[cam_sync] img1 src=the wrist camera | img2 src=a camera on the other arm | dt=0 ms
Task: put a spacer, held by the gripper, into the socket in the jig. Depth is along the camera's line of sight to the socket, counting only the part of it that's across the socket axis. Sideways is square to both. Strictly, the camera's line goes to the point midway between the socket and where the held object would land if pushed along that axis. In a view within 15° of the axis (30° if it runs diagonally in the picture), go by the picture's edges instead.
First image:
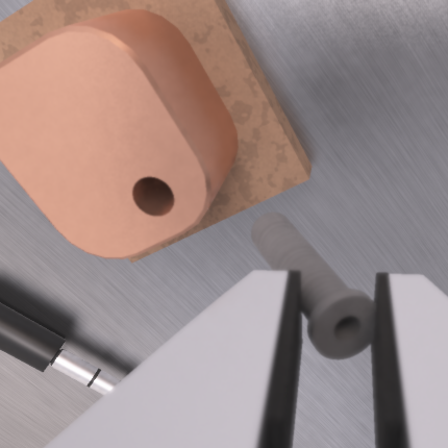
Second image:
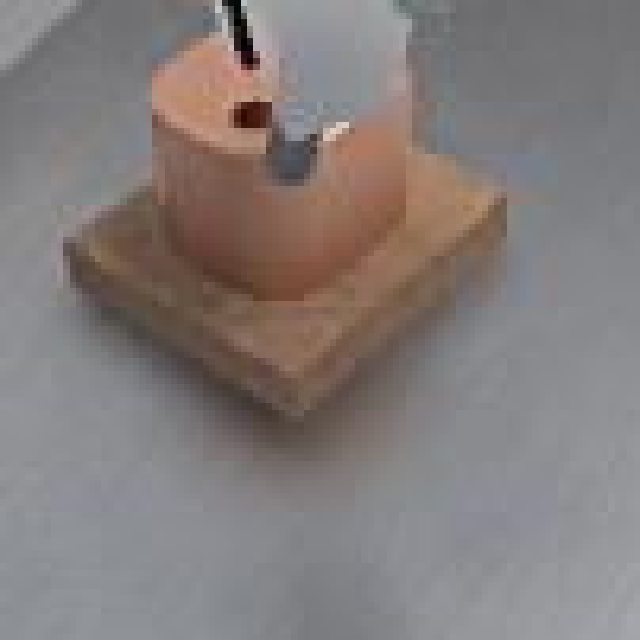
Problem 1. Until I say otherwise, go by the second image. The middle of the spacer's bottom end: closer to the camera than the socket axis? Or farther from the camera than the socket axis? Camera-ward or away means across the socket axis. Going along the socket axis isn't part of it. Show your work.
The second image: tip at (289, 162), socket at (254, 115)
The first image: tip at (271, 232), socket at (153, 196)
Let g be the gap along the axis, d the offset away from the second image's camera, and s the offset to the right in the second image
s ≈ 4.8 mm
In the second image it looks -7.1 mm out along the axis: 0.8 g + 0.59 d - 0.01 s = -7.1
In the first image it looks 19.4 mm across the axis (right is positive): -0.92 d - 0.4 s = 19.4
Solving: g = 8.3 mm, d = -23.2 mm
Answer: closer
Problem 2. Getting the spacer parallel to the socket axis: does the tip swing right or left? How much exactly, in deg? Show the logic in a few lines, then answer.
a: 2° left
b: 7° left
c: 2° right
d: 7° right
Tip at (289, 162)
10 mm back along its center line: (296, 128)
If it were straight, that would be at (286, 106)
The difference has a component of 9.0 px right
At about 6.98 px/mm, that's 9.0 / 6.98 = 1.3 mm
Its tail end leans asin(1.3 / 10) = 7° that way, so its tip points left
Answer: d
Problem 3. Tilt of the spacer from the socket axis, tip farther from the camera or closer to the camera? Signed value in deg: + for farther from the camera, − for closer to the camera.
+24
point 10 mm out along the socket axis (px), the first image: (136, 217)
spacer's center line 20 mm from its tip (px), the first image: (311, 282)
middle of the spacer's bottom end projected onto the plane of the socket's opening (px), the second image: (292, 206)
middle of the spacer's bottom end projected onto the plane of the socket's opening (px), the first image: (276, 214)
